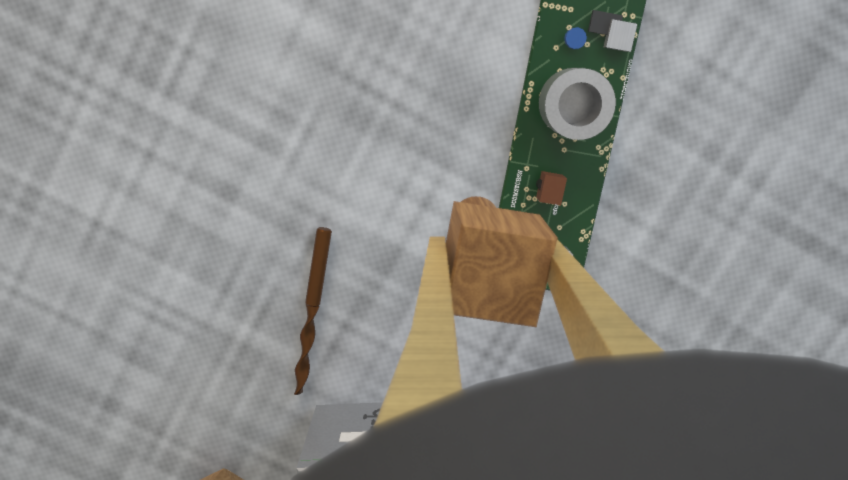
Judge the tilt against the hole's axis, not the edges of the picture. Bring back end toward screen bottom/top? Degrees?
Toward screen top, 3.1°

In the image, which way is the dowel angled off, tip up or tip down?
Tip up

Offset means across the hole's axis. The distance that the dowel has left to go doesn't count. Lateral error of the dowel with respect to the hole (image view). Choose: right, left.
Left

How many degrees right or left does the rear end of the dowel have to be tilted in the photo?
2.7° left.

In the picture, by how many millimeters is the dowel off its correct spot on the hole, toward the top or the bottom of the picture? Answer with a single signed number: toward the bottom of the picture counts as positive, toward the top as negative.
+25.7 mm

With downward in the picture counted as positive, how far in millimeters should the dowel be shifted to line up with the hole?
-25.7 mm

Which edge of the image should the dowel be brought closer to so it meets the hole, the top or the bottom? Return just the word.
top
